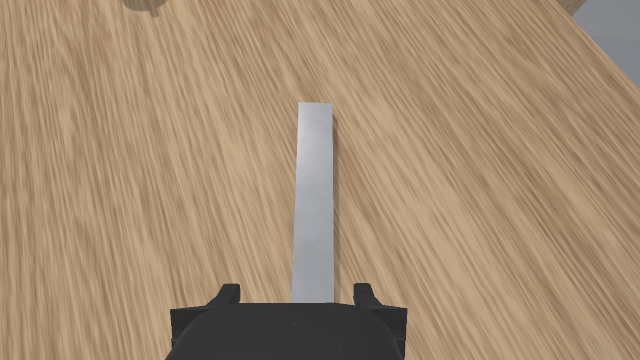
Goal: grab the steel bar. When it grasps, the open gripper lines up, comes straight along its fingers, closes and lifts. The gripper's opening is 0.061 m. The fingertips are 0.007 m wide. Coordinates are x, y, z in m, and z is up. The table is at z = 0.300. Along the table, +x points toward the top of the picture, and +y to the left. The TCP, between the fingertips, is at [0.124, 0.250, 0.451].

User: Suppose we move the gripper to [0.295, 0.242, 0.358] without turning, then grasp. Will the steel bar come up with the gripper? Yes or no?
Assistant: No

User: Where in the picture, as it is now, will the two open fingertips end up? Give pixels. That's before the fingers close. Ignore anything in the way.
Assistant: [284, 113] and [343, 113]

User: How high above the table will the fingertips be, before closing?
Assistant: 0.058 m
